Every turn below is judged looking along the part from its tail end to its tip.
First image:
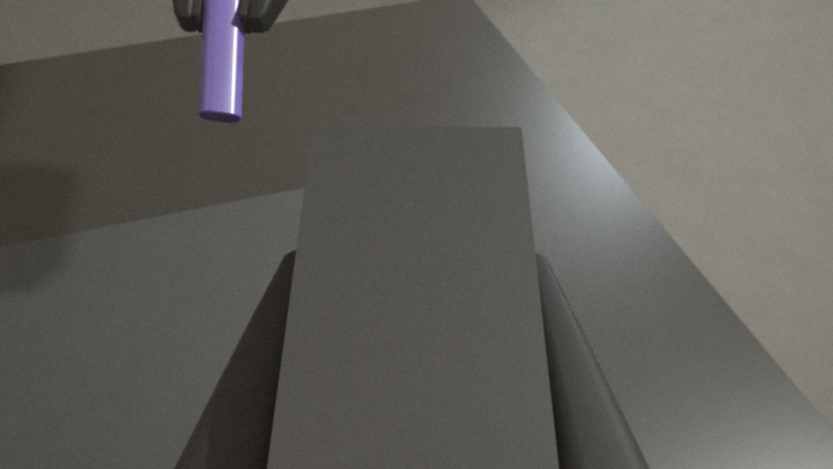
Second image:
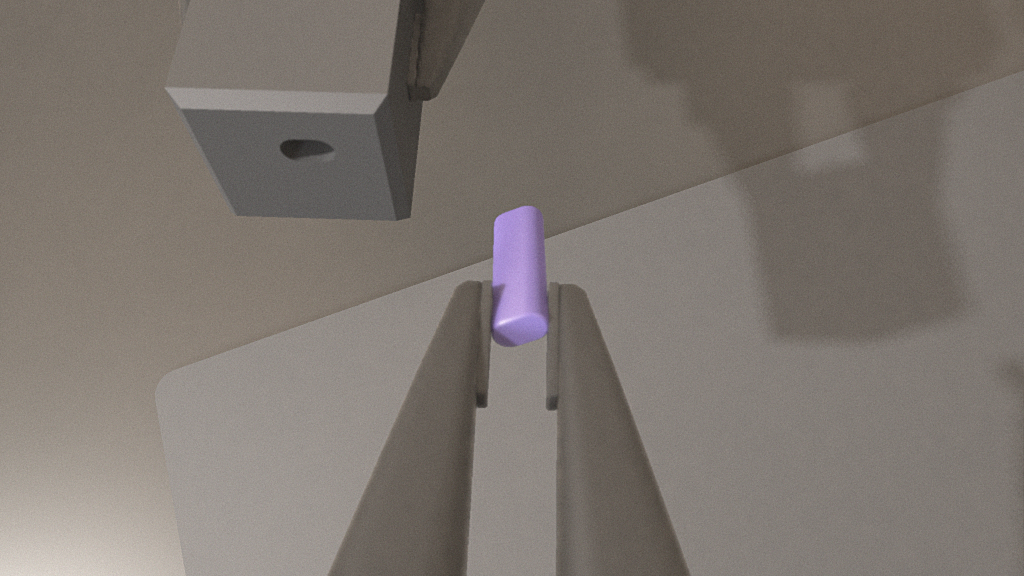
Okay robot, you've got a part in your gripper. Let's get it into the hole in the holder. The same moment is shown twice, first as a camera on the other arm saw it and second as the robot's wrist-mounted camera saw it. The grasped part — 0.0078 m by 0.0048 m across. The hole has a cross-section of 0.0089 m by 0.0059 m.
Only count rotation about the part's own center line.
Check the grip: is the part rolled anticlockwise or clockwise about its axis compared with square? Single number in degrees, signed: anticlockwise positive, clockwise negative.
+24
